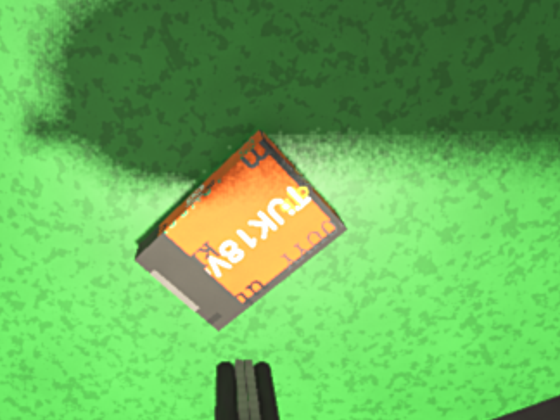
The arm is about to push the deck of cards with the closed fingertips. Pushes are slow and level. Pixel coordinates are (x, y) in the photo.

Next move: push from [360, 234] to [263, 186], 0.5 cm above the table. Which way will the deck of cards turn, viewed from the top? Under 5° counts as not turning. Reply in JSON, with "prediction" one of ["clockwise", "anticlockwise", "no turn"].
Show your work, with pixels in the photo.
In the photo, it goes mostly left.
The center of mass is at [237, 237].
The push's line passes above the center of mass.
Pushing left, above the center of mass, turns it counterclockwise.
Answer: {"prediction": "anticlockwise"}
